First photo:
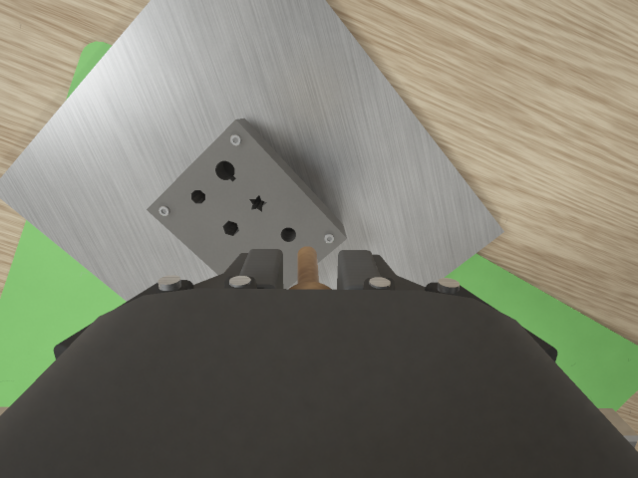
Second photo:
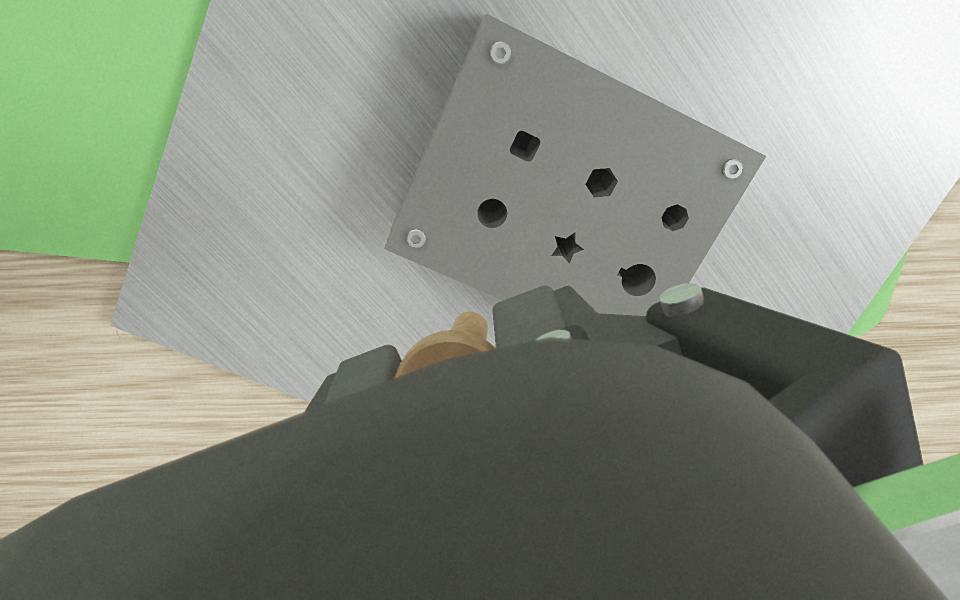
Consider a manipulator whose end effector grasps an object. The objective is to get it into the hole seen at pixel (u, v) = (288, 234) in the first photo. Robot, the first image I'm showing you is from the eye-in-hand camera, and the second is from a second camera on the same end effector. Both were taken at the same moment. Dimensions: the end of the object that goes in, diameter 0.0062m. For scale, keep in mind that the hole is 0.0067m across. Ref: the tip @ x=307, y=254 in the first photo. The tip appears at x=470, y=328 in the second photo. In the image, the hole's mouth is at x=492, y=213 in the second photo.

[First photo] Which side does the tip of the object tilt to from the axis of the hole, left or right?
left

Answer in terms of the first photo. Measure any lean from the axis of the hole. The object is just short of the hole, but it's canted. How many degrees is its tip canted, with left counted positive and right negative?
+3°

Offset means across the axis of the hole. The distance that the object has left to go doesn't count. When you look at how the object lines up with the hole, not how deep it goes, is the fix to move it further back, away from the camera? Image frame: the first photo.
Yes

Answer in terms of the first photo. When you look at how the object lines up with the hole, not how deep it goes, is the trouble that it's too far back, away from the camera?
No

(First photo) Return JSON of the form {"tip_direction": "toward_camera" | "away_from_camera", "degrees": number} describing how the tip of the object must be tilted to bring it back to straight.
{"tip_direction": "away_from_camera", "degrees": 8}

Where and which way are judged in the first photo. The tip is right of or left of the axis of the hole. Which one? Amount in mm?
right, 7.7 mm

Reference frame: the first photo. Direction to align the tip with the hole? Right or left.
left

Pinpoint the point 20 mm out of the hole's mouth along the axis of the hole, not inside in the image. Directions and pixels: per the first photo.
x=285, y=251

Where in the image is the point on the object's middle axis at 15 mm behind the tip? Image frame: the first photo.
x=308, y=280

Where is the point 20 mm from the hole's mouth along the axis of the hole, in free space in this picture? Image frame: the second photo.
x=496, y=239

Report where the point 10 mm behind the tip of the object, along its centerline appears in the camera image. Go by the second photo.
x=465, y=346

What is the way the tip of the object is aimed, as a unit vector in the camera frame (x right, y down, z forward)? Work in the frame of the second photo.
[0.07, -0.24, 0.97]

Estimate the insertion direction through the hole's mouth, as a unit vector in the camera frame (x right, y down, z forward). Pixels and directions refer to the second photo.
[-0.02, -0.37, 0.93]

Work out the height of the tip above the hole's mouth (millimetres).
40.8 mm

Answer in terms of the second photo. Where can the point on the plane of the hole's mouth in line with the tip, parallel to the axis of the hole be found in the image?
x=468, y=255

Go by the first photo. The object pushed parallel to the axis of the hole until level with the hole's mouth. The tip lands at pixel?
x=308, y=219

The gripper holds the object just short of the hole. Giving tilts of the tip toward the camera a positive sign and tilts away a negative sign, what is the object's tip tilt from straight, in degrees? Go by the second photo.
-8°

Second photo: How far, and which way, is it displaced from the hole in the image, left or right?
6.0 mm left

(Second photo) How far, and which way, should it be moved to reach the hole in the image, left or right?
6.0 mm right
